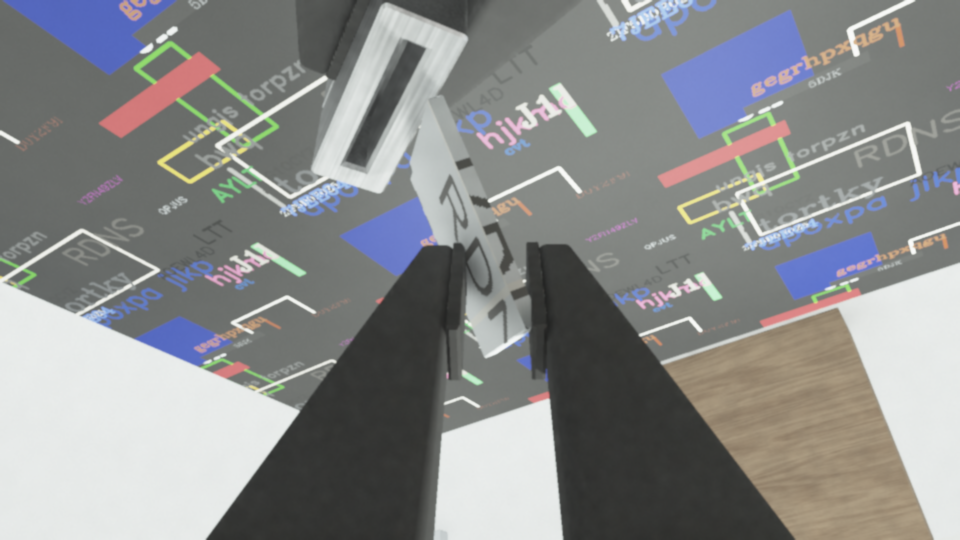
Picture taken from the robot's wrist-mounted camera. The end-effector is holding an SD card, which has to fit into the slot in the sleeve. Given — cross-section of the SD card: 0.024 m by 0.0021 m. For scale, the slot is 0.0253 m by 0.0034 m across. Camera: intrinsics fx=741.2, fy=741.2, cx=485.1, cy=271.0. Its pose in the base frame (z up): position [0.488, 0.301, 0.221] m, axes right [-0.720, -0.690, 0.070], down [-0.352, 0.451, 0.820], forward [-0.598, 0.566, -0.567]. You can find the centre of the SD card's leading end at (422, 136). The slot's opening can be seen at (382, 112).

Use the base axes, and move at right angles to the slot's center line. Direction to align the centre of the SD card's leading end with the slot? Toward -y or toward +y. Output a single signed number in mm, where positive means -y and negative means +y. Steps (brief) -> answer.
Move to the right ≈ -6.1 mm, along [-0.82, -0.57, 0.06]
Move further from the camera ≈ 0.6 mm, along [-0.57, 0.82, 0.03]
y: -6.1 × -0.57 + 0.6 × 0.82 = 4.0 mm
Answer: -4.0
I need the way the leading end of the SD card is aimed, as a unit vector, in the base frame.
[0.50, -0.06, -0.86]
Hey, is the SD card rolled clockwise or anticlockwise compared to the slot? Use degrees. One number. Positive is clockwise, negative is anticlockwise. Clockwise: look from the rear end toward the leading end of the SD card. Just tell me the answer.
-19
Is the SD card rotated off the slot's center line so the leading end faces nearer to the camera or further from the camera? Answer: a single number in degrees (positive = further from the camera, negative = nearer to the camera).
-24
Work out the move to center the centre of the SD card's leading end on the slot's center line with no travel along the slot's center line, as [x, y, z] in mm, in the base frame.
[4.6, 4.0, -0.4]
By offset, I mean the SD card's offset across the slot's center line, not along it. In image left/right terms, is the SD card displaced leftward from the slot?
No
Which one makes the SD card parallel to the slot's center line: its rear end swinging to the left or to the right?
left
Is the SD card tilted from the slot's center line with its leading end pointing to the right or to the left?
left
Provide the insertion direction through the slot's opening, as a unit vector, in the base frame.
[-0.07, -0.01, -1.00]
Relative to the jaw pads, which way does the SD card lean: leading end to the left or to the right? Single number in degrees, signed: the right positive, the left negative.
-22
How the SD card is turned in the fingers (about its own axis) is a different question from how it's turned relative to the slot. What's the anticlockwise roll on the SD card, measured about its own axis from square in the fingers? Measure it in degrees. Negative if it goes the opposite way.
-14
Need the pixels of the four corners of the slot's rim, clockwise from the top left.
(403, 42), (426, 51), (365, 170), (344, 164)
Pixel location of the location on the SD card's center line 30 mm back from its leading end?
(504, 329)
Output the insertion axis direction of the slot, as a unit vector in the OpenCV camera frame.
[-0.01, -0.80, 0.60]
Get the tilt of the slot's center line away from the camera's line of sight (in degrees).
41°
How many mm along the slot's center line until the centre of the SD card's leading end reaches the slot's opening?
4.9 mm
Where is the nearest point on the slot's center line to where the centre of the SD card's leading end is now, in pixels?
(380, 134)
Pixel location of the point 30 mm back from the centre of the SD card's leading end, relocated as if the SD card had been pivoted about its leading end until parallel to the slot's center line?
(413, 310)
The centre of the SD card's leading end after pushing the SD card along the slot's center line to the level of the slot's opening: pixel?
(424, 113)
